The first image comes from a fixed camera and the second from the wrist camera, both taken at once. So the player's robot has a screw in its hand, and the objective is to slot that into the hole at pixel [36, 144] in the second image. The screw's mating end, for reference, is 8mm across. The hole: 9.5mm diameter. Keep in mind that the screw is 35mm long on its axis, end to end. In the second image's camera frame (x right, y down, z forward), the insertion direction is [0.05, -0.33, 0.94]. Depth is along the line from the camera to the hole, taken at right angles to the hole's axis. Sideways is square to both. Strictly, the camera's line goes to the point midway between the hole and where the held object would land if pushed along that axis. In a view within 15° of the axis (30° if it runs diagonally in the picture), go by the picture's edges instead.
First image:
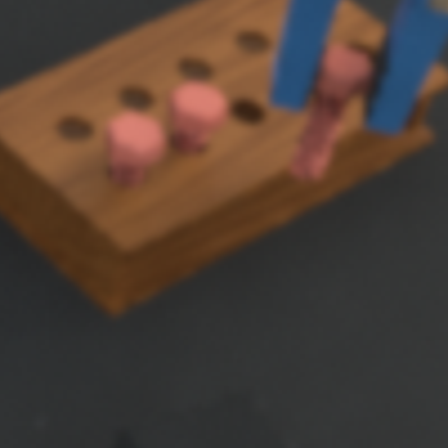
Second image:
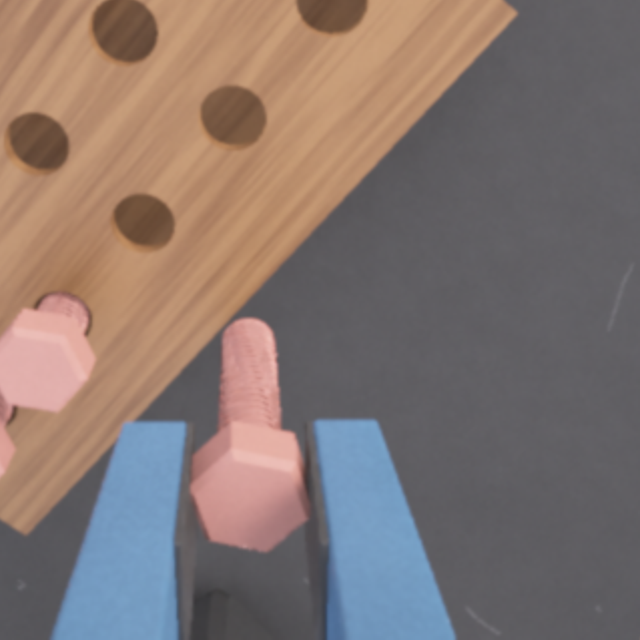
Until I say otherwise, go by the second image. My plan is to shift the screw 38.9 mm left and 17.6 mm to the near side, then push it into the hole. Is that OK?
Not yet. Swing the screw's back end 2 deg to the far side, pivoting on its tip. Then make that move, and slide it straight in.
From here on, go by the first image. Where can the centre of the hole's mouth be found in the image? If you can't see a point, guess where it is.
(195, 70)
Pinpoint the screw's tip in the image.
(305, 170)
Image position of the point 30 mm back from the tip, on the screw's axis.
(339, 77)
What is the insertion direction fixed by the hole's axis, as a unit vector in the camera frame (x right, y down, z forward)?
[-0.04, 0.76, 0.65]
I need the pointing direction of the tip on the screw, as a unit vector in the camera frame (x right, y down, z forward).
[-0.09, 0.76, 0.64]
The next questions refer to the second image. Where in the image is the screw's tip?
(248, 341)
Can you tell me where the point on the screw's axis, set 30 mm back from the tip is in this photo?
(249, 477)
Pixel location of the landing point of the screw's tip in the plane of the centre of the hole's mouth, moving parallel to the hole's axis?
(248, 336)
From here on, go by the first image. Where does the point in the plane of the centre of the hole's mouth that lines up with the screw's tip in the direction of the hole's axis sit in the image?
(304, 173)
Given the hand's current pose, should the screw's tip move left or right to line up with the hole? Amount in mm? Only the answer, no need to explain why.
left, 32.4 mm
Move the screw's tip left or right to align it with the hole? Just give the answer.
left
